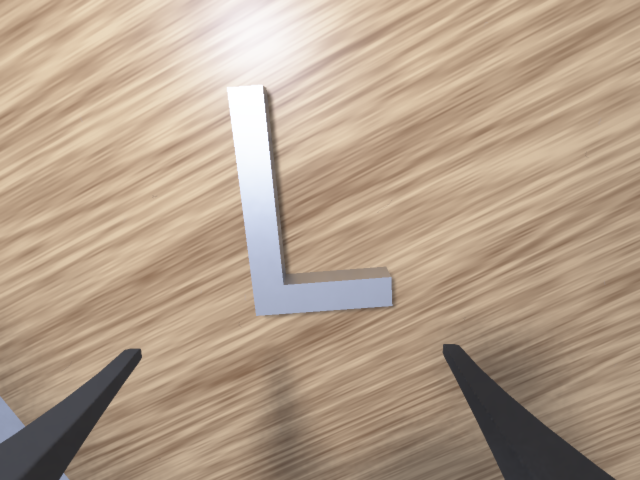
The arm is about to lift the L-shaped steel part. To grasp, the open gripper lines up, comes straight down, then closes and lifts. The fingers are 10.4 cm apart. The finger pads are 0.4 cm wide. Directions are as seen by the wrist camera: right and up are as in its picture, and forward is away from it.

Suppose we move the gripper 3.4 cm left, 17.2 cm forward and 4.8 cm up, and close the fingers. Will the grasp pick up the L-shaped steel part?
Yes
